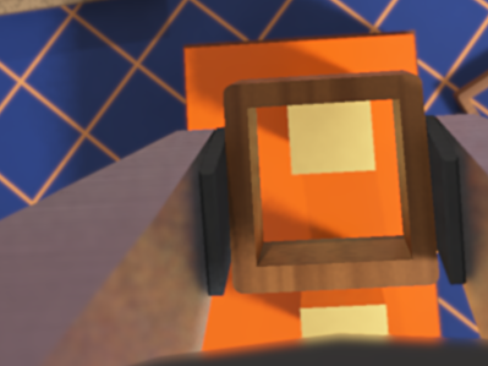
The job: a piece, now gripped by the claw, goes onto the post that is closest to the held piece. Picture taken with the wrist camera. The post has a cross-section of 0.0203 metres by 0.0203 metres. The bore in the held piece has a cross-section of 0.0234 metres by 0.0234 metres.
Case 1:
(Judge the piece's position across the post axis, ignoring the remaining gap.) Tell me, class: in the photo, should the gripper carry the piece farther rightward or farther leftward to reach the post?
It should carry it farther rightward.
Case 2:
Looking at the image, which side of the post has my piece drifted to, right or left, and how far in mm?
Left, 1.1 mm
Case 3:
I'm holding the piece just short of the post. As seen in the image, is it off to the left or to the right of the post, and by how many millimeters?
To the left, 1.1 mm
